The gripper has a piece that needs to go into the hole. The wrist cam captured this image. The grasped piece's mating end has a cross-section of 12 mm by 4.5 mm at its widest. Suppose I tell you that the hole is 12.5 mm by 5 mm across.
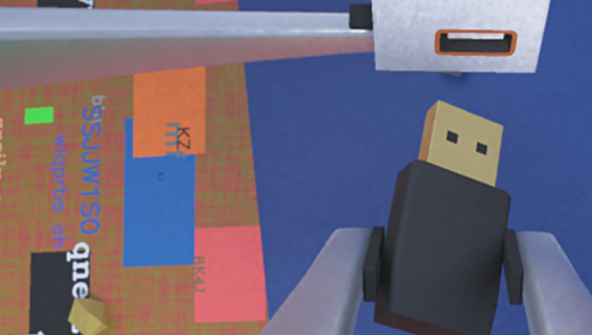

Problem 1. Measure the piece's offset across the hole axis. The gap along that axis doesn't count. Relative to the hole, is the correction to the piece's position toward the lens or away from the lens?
Away from the lens
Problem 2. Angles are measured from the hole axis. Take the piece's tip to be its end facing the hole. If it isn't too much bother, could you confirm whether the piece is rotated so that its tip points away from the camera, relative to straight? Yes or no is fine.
No
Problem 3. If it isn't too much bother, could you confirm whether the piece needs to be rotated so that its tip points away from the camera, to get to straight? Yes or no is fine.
Yes
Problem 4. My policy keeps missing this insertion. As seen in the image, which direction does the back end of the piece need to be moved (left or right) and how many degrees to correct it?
Right, 9 degrees
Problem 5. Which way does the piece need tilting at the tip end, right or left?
Left
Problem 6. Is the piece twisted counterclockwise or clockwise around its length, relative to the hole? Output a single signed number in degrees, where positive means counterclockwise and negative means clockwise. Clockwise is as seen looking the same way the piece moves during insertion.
-25
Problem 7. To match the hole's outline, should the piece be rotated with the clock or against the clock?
against
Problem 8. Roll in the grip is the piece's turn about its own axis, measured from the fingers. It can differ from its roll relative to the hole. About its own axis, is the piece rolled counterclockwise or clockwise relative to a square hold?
Clockwise
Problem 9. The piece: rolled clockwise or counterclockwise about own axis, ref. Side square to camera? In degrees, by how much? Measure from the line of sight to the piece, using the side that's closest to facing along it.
Clockwise, 23°
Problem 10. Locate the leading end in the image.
(465,118)
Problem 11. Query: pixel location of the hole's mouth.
(475,42)
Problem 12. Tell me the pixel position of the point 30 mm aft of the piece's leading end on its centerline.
(437,290)
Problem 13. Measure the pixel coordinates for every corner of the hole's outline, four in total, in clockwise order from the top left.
(439,32), (513,33), (509,53), (439,51)
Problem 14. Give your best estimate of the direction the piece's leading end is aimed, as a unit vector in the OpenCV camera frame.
[0.15, -0.90, 0.41]
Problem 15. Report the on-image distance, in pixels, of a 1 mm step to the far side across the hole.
3.8
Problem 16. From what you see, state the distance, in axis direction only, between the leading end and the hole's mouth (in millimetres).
17.3 mm
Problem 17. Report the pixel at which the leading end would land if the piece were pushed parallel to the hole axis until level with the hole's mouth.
(463,35)
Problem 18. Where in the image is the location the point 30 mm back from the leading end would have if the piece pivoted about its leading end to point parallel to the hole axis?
(469,288)
